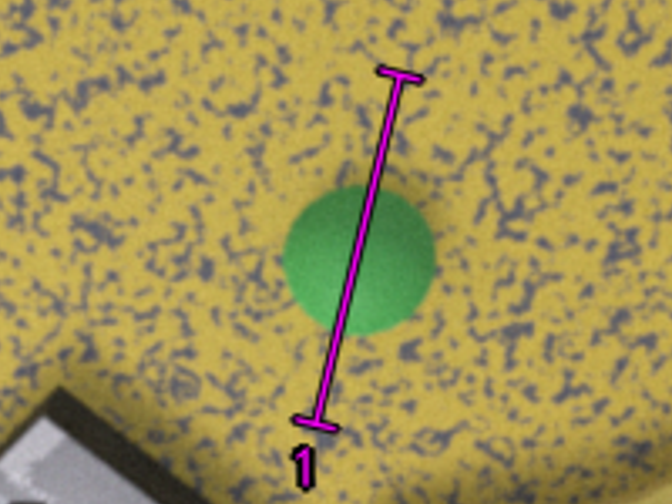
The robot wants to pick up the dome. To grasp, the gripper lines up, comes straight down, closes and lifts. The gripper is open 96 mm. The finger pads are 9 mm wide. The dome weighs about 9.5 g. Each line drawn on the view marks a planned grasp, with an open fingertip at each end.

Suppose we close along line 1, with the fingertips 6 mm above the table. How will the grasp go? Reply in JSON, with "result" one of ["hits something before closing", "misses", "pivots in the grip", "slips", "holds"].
{"result": "holds"}
